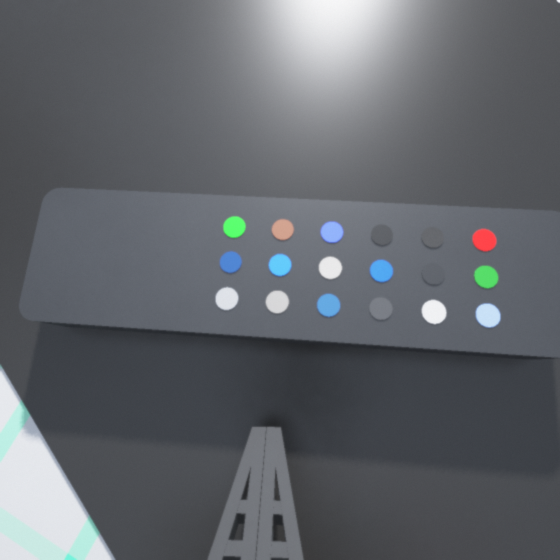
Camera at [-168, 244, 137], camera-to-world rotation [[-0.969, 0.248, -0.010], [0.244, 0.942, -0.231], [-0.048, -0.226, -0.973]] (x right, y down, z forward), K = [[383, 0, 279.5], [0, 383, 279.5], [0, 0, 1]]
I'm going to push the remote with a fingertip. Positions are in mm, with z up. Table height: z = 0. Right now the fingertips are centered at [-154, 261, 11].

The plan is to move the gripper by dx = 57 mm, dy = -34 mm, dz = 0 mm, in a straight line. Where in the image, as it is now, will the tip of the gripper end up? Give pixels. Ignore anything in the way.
[73, 370]

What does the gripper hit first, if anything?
Nothing

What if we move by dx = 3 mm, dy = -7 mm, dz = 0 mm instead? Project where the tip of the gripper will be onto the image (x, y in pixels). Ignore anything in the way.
[253, 411]
